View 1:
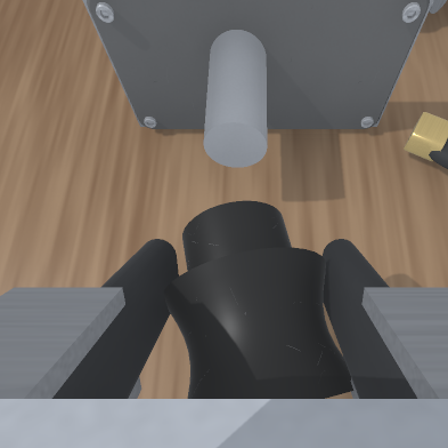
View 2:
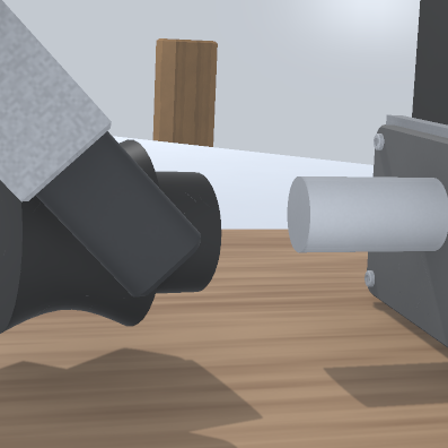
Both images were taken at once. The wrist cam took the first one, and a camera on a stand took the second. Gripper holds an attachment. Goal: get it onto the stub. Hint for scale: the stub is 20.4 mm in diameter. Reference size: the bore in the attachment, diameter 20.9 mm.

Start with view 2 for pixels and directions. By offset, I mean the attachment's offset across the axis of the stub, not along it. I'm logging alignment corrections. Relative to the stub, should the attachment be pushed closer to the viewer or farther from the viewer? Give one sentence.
It should be pushed closer to the viewer.
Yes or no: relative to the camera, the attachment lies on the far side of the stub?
Yes
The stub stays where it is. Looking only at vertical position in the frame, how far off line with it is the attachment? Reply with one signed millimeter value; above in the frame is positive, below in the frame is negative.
-4.6 mm
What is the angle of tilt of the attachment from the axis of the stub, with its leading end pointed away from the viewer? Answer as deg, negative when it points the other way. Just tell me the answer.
13
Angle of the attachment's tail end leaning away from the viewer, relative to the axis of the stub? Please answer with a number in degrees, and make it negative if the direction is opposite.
-13
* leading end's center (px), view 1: (233, 231)
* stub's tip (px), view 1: (235, 147)
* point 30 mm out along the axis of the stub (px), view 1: (232, 230)
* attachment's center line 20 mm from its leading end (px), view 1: (247, 291)
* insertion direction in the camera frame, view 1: [0.00, -0.94, 0.33]
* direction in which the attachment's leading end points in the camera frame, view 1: [-0.23, -0.90, 0.37]
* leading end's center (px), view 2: (195, 231)
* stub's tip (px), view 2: (298, 214)
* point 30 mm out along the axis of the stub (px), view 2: (188, 214)
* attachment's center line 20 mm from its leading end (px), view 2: (123, 232)
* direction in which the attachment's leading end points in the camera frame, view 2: [0.87, 0.02, 0.49]
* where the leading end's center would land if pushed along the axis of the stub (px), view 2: (297, 231)
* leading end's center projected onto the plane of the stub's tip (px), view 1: (236, 156)
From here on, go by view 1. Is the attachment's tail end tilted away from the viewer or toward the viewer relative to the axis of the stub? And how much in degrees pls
toward, 4°
